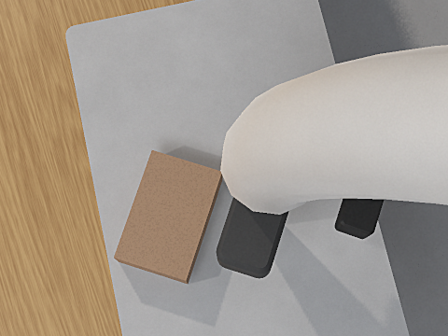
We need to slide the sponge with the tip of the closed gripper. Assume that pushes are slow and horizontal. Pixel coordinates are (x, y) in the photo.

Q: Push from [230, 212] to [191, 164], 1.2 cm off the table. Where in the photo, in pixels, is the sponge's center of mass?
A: [169, 217]

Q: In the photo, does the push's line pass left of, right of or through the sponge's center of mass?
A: Right of it

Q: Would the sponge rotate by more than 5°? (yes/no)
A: yes
